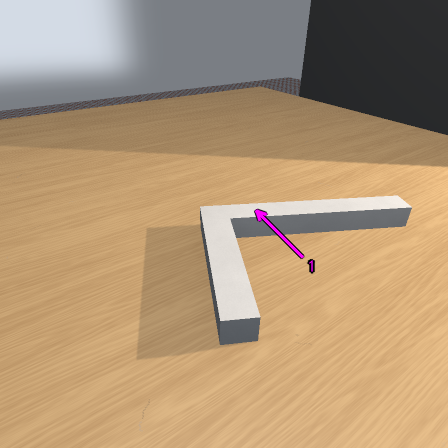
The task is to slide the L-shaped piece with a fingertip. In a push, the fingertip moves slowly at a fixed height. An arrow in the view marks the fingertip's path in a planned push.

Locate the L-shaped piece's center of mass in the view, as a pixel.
(280, 233)
